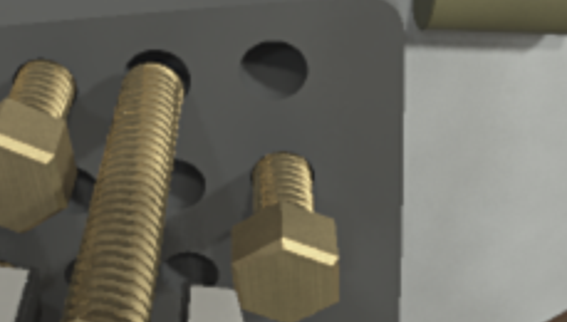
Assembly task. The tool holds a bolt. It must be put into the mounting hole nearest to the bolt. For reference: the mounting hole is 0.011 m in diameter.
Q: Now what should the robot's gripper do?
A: It's lined up and straight, so push it straight in.

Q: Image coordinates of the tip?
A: [152, 89]

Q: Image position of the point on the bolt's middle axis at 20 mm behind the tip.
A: [137, 163]

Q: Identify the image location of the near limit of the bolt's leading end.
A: [157, 63]

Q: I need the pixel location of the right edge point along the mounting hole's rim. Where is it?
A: [190, 86]

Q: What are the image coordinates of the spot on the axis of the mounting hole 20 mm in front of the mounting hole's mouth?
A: [143, 151]

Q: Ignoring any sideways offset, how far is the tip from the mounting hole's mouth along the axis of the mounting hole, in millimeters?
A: 3 mm

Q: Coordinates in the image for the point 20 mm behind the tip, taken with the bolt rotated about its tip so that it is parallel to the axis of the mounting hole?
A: [138, 163]

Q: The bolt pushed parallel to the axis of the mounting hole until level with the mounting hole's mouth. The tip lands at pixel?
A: [154, 79]
